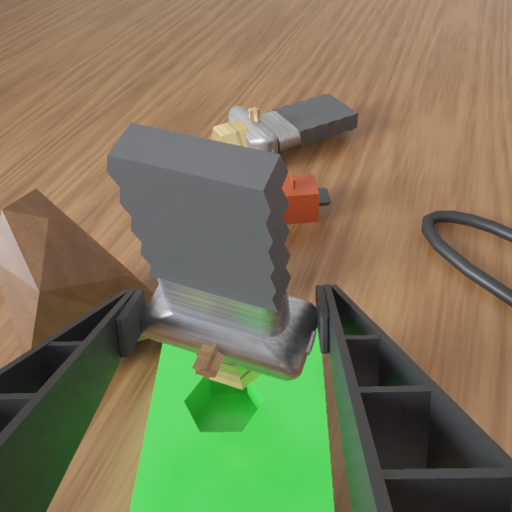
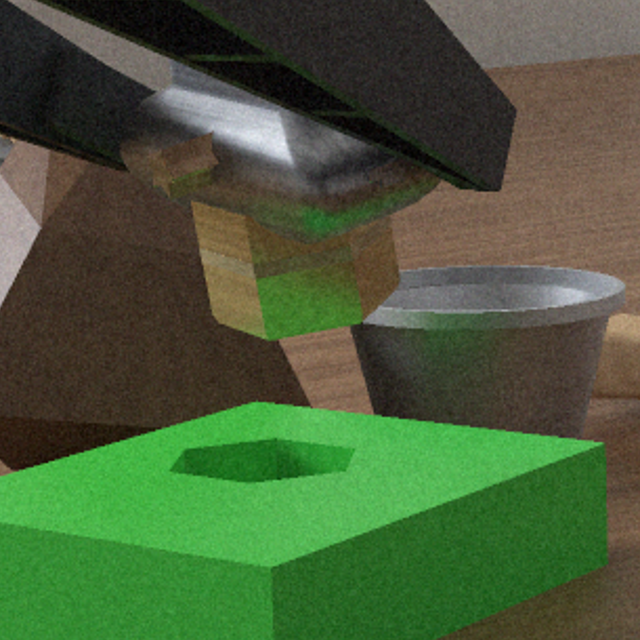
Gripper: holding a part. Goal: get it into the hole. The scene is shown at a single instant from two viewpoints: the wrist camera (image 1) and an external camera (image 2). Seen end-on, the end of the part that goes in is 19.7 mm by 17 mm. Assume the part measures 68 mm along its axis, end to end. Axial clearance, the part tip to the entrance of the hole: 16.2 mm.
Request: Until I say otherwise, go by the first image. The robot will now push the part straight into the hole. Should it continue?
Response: No. Tilt the part's upper end 2.6° to the right and 12.6° further from the camera, pivoting on its leading end. Roll it 19.5° anticlockwise, as seen from its upper end. Shift the part 5 mm to the left and 2 mm nearer to the camera. Then slide it straight in.
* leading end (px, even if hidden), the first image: x=236, y=353
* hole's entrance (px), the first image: x=223, y=400
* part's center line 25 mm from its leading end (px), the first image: x=225, y=302
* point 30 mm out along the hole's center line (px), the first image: x=211, y=325
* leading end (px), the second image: x=307, y=305
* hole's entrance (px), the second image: x=263, y=460
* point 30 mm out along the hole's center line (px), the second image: x=252, y=172
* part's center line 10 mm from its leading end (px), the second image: x=291, y=214
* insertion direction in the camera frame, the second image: [0.04, 0.99, 0.13]
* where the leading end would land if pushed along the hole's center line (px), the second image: x=313, y=460
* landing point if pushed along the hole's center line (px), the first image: x=241, y=392

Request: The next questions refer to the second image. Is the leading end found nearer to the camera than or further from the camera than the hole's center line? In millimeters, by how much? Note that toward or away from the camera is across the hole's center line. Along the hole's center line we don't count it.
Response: 1 mm nearer

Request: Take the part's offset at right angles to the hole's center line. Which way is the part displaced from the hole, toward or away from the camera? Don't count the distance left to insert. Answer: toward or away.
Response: toward
